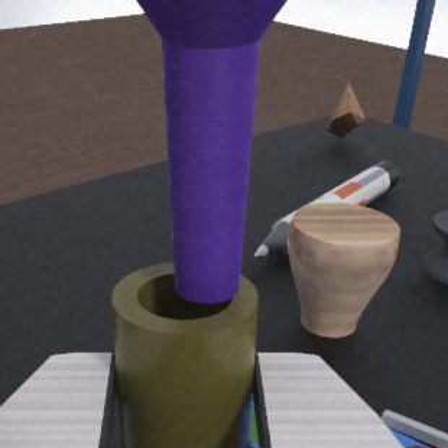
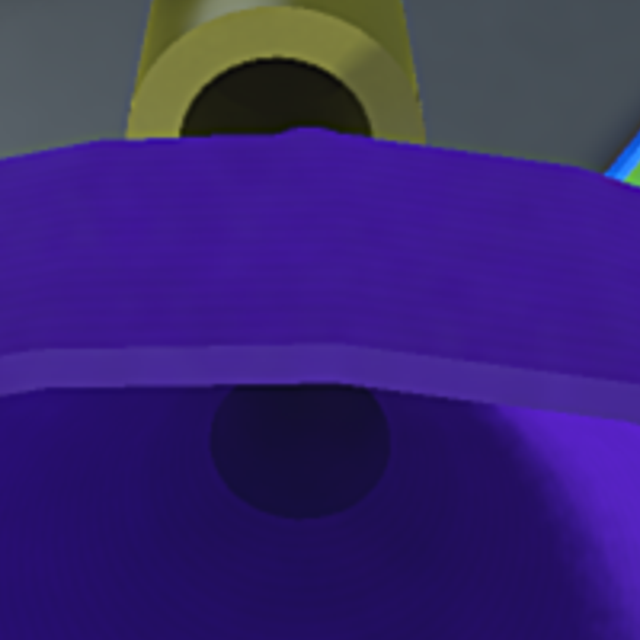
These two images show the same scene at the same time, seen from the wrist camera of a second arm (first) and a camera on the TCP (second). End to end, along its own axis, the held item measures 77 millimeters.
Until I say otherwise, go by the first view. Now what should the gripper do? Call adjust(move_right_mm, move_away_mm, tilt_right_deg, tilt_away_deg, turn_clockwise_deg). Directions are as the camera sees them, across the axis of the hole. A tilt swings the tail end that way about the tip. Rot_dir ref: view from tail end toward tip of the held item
adjust(-2.8, -1.8, 0, 2, 0)
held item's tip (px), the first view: [207, 286]
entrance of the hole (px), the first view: [184, 295]
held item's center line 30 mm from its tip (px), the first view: [211, 33]
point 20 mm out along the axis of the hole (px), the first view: [184, 136]
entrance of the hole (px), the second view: [275, 148]
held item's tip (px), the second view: [309, 189]
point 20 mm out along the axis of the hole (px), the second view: [274, 298]
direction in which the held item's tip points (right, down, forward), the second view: [0.03, -0.41, 0.91]
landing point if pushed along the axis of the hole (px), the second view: [309, 187]
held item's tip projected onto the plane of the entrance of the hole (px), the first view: [207, 288]

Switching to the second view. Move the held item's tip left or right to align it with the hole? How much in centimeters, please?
left, 0.2 cm

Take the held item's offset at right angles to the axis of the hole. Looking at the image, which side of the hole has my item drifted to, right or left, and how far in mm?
Right, 2 mm
